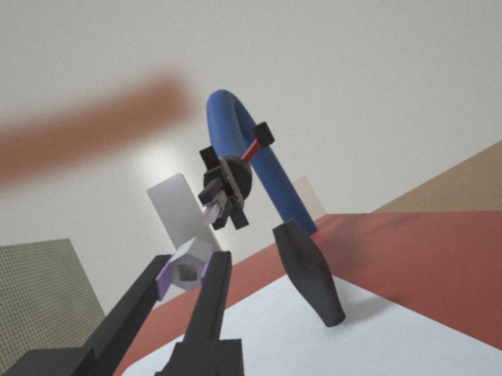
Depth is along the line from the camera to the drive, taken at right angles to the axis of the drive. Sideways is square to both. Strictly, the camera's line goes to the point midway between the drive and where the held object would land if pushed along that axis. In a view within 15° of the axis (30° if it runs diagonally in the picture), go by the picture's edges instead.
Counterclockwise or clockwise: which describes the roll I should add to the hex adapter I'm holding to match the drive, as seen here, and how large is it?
Counterclockwise, 22°.

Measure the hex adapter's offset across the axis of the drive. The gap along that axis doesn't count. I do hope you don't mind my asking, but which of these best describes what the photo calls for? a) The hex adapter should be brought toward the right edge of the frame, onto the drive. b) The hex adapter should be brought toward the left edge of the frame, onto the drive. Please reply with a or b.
b

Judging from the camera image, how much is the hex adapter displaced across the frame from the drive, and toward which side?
5 mm toward the right
